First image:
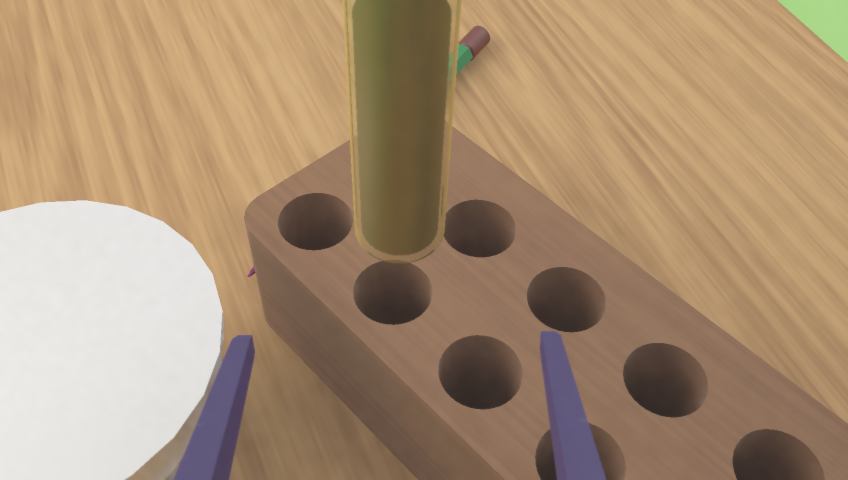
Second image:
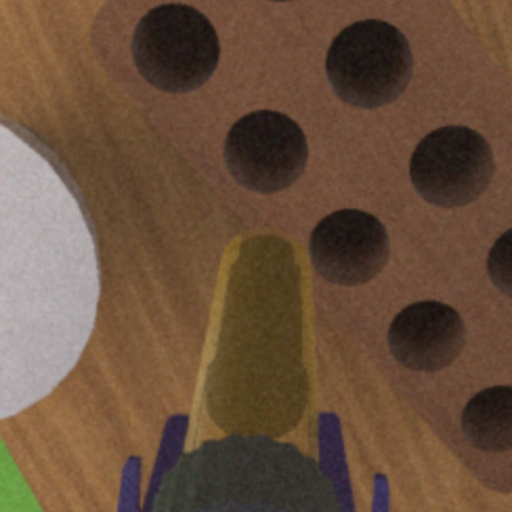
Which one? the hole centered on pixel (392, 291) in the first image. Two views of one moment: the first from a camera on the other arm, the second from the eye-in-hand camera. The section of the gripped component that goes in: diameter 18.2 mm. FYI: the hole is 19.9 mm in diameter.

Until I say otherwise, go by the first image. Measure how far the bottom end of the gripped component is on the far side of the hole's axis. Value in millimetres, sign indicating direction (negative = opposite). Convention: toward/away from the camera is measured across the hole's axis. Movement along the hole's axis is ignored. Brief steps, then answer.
The first image: tip at (399, 230), hole at (392, 291)
The second image: tip at (265, 268), hole at (265, 152)
Let g be the gap along the axis, d the offset away from the first image's camera, and s the offset to the right in the first image
s ≈ 1.5 mm
In the first image it looks 12.3 mm out along the axis: 0.57 g + 0.82 d = 12.3
In the second image it looks 22.7 mm out along the axis: 0.25 g - 0.97 d - 0.08 s = 22.7
Solving: g = 40.4 mm, d = -13.1 mm
Final answer: -13.1

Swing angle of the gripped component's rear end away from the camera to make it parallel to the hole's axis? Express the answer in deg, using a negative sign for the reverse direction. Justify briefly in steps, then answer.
If it were straight, the gripped component would be seen about 39° from end-on
It's seen about 39° from end-on
Its rear end leans 39 - 39 = 0°
Final answer: 0

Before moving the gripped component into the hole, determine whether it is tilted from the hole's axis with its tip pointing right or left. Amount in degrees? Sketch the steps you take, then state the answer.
Tip at (399, 230)
50 mm back along its center line: (401, 32)
If it were straight, that would be at (401, 32)
The difference has a component of 0.0 px right
At about 6.3 px/mm, that's 0.0 / 6.3 = 0.0 mm
Its rear end leans asin(0.0 / 50) = 0° that way
Final answer: 0°

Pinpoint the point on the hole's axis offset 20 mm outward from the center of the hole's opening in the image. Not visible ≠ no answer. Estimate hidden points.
(392, 241)

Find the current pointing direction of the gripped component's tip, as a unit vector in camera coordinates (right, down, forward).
[-0.03, 0.62, 0.78]

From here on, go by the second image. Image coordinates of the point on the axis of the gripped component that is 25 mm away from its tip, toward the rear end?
(262, 319)

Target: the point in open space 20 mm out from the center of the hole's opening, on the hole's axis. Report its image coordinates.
(263, 175)

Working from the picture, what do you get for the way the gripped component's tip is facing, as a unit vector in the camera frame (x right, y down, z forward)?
[0.01, -0.39, 0.92]

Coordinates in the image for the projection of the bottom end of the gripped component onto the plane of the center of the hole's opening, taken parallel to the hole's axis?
(270, 207)

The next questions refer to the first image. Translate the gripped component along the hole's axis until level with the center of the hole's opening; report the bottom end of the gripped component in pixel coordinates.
(398, 336)
